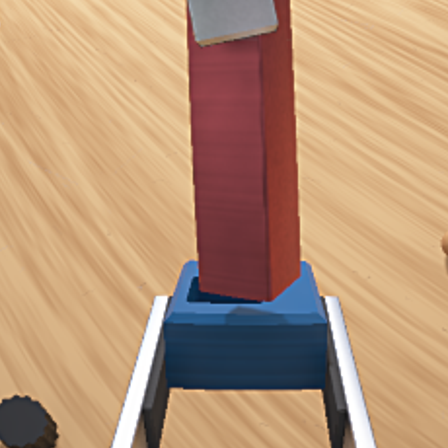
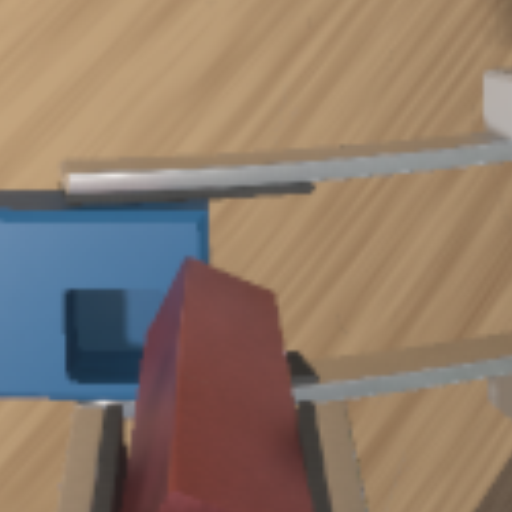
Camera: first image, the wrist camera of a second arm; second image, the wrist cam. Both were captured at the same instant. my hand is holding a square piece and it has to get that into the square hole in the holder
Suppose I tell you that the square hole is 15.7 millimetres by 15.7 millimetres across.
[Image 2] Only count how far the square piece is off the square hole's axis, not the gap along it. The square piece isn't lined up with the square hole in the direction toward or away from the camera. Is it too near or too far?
Too near
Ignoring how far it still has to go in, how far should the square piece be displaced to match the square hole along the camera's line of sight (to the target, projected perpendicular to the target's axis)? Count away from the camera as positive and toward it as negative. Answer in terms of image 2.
+7.7 mm
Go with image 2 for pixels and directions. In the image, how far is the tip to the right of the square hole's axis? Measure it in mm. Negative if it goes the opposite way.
13.6
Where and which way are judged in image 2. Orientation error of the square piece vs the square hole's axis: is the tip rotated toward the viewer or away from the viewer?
toward
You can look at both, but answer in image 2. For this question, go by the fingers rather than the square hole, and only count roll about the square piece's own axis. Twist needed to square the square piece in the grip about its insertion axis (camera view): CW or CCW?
CCW
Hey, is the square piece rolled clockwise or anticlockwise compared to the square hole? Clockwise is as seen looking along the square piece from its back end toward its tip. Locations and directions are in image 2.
clockwise
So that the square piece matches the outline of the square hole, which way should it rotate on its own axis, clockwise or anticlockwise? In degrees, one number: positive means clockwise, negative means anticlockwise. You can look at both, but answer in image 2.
-26
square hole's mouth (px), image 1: (225, 289)
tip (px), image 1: (251, 283)
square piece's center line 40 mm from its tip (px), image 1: (242, 76)
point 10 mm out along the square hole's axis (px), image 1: (225, 247)
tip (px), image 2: (210, 316)
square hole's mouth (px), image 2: (115, 337)
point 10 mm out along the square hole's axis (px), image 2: (110, 357)
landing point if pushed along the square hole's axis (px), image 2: (210, 302)
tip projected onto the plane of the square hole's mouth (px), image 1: (251, 317)
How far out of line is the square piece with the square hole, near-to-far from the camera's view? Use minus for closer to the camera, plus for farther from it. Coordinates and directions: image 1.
-14.8 mm
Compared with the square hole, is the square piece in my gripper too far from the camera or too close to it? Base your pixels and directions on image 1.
It's too close to the camera.
